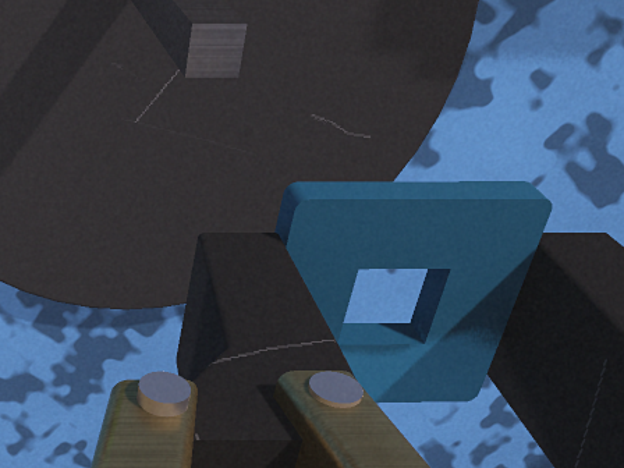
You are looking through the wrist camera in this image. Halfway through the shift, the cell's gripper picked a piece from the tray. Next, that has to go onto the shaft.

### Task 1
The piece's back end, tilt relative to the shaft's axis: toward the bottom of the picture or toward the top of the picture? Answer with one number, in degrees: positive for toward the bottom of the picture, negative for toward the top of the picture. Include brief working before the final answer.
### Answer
Leading end at (378, 286)
10 mm back along its center line: (410, 333)
If it were straight, that would be at (411, 328)
The difference has a component of 4.9 px toward the bottom of the picture
At about 7.83 px/mm, that's 4.9 / 7.83 = 0.6 mm
Its back end leans asin(0.6 / 10) = 3° that way, so its leading end points toward the top of the picture
Answer: 3
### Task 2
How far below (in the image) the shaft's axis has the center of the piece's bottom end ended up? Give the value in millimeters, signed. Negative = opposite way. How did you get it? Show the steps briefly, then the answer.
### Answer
Leading end at (378, 286), shaft at (215, 50)
Gap along the axis ≈ 6.9 mm
Pushed straight on, it lands at (358, 261)
Its miss has a component of 213.7 px toward the bottom of the picture
Scale that way ≈ 7.96 px/mm
Offset = 213.7 / 7.96 = 26.8 mm
Answer: 26.8
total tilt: 4 degrees
